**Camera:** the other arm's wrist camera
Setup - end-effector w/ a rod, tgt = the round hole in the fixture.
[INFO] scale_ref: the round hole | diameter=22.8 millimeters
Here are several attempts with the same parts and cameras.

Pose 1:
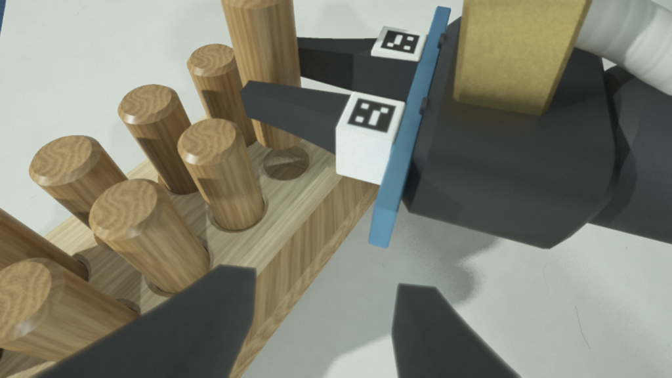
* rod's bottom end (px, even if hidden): (281, 134)
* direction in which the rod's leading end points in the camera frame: [0.00, 0.58, 0.82]
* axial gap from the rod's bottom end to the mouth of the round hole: 17 mm

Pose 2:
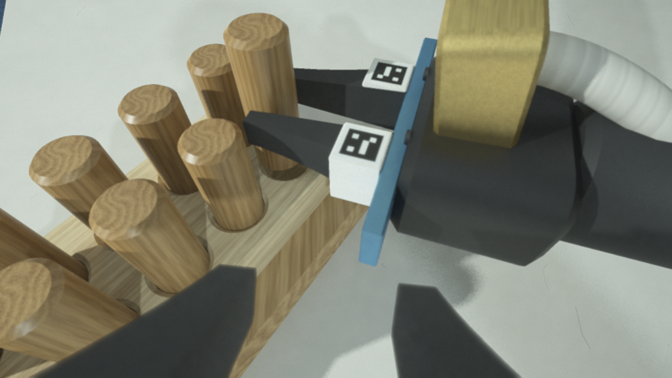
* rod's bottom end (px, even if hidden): (280, 155)
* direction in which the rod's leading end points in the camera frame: [0.01, 0.59, 0.81]
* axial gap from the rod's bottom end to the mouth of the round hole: 3 mm

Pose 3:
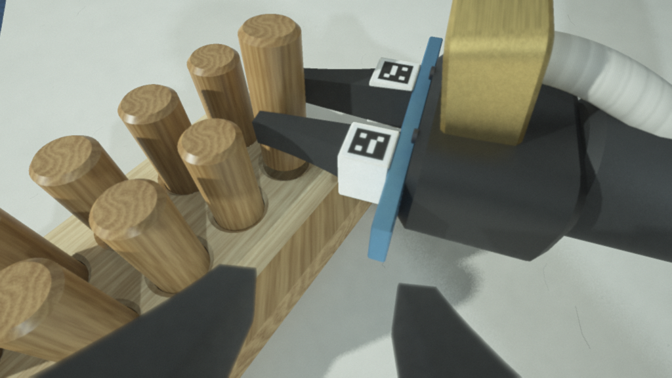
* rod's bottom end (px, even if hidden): (286, 157)
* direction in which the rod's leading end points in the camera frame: [-0.02, 0.63, 0.77]
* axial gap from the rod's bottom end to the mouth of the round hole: 2 mm

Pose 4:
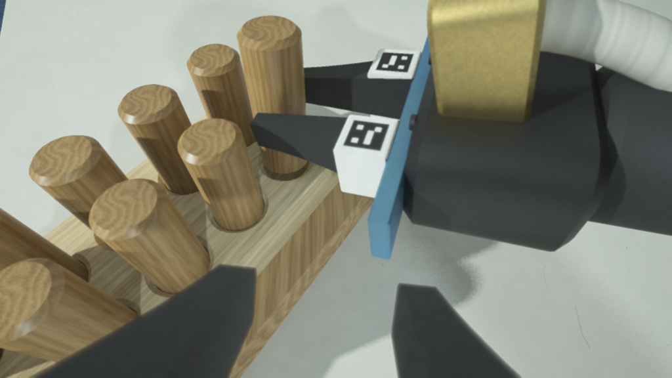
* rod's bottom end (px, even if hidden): (285, 159)
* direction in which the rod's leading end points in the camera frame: [-0.02, 0.62, 0.78]
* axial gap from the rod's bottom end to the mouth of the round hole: 2 mm

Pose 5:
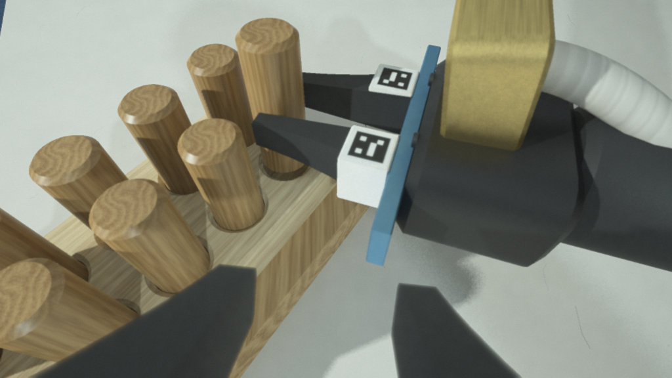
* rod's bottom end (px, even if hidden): (286, 157)
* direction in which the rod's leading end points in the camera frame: [-0.01, 0.61, 0.80]
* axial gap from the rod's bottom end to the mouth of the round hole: 1 mm

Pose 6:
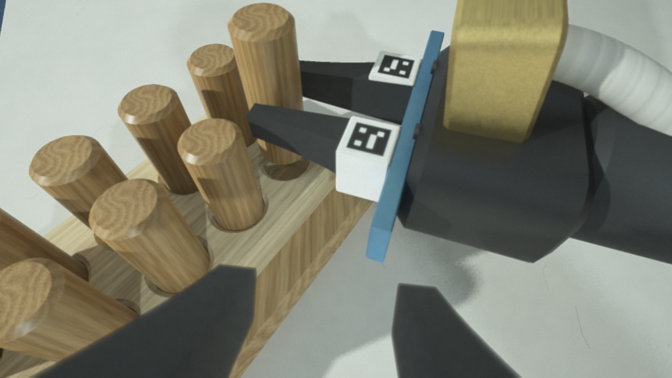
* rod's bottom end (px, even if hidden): (284, 149)
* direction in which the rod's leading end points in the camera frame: [0.00, 0.58, 0.82]
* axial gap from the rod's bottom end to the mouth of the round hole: 7 mm

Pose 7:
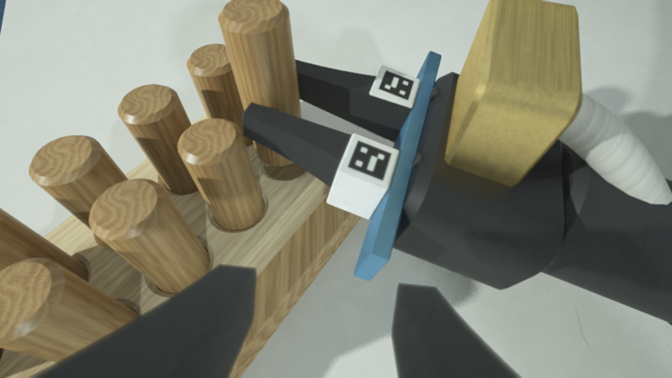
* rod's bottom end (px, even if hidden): (281, 150)
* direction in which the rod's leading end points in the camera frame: [0.01, 0.59, 0.80]
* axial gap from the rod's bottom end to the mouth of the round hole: 12 mm

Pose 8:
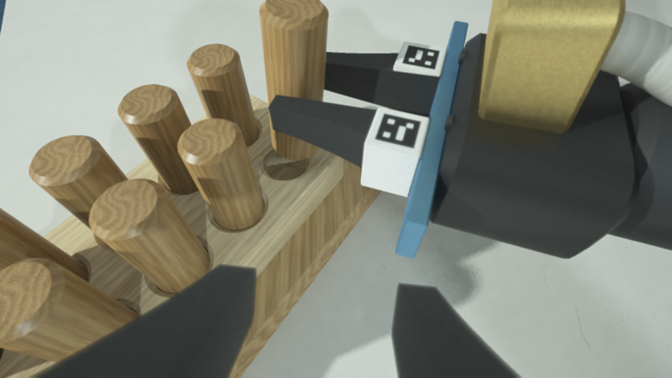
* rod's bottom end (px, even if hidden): (296, 144)
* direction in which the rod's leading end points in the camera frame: [-0.08, 0.58, 0.81]
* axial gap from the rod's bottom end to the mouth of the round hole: 11 mm
